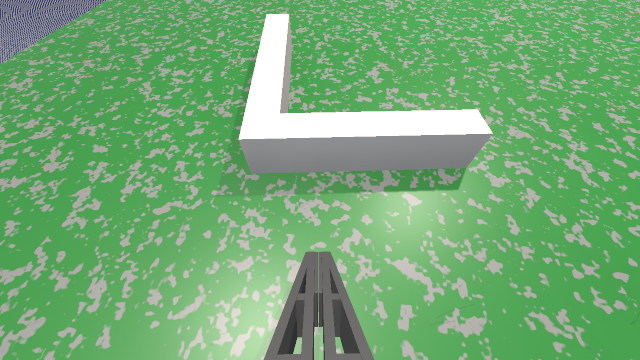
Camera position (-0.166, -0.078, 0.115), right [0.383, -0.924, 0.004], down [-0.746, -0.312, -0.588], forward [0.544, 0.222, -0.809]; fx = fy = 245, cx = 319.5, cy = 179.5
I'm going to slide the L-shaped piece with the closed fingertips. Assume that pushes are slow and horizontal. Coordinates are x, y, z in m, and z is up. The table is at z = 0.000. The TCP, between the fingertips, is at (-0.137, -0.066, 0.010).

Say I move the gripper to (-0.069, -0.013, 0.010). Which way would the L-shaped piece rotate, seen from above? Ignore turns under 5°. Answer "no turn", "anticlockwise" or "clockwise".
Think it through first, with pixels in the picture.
The push goes from (318, 266) to (281, 129).
In the picture, it goes mostly up.
The center of mass is at (311, 101). Projected to the push's height, it's at (311, 106).
The push's line passes left of the center of mass.
Pushing up, left of the center of mass, turns it clockwise.
Answer: clockwise

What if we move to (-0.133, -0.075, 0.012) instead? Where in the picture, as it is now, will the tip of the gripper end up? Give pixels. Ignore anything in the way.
(342, 263)
